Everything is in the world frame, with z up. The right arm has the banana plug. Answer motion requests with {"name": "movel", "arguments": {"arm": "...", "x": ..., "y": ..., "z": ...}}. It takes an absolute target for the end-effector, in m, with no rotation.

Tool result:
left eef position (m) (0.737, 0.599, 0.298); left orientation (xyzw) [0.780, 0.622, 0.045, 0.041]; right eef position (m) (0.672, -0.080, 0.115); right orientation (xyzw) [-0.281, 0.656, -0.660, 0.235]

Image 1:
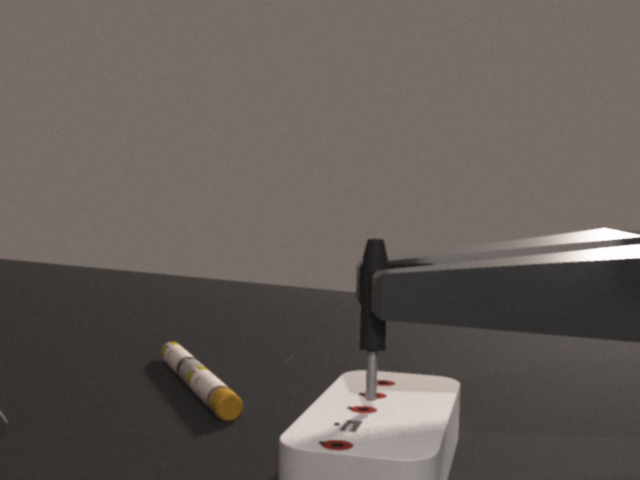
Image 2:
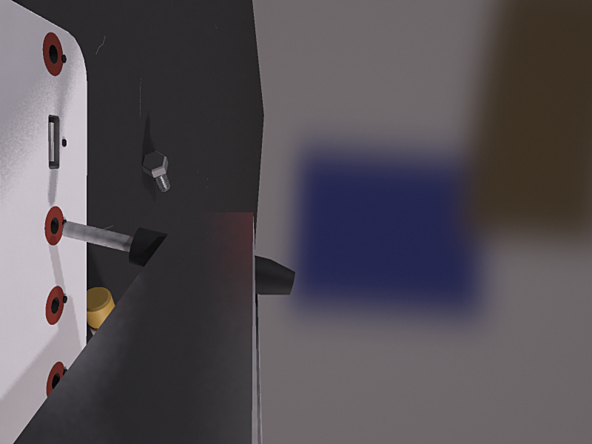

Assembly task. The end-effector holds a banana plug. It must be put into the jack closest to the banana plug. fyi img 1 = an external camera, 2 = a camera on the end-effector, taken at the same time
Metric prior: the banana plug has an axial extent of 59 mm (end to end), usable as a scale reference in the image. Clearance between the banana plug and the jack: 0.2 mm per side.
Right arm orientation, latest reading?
[-0.281, 0.656, -0.660, 0.235]
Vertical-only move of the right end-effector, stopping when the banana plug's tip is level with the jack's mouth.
{"name": "movel", "arguments": {"arm": "right", "x": 0.672, "y": -0.080, "z": 0.111}}
